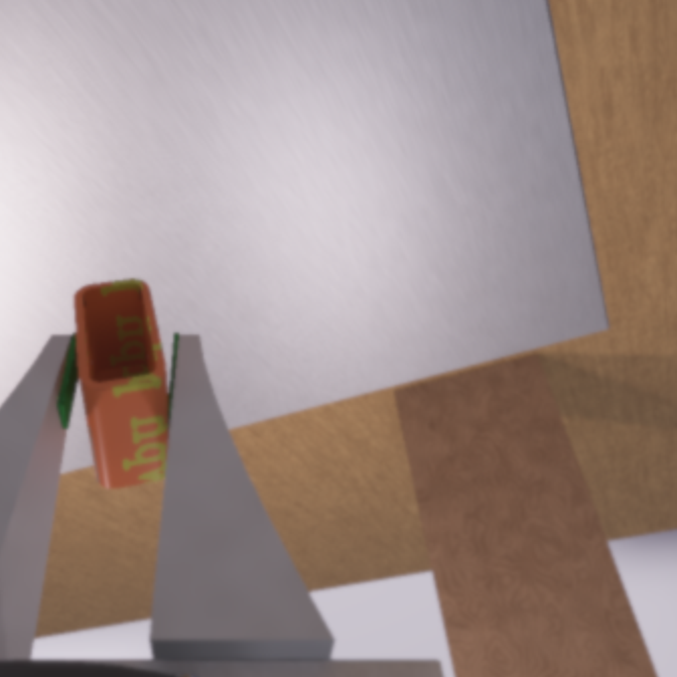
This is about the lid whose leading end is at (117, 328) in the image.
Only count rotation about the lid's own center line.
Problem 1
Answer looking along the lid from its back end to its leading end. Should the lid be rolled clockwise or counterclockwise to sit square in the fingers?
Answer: Counterclockwise
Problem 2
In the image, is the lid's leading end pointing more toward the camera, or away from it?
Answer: Toward
